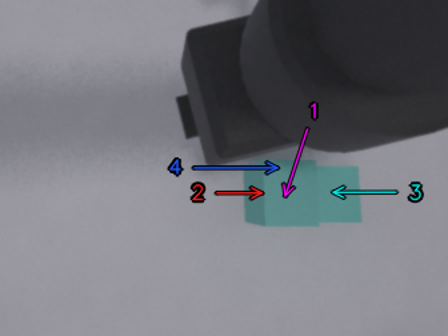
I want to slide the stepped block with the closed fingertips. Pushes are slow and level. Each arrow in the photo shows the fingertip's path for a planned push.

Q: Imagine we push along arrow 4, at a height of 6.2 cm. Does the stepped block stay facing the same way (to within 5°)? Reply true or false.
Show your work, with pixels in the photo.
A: The push goes from [193, 167] to [277, 167].
In the photo, it goes mostly right.
The center of mass is at [287, 193]. Projected to the push's height, it's at [302, 193].
The push's line passes above the center of mass.
Pushing right, above the center of mass, turns it clockwise.
Answer: false
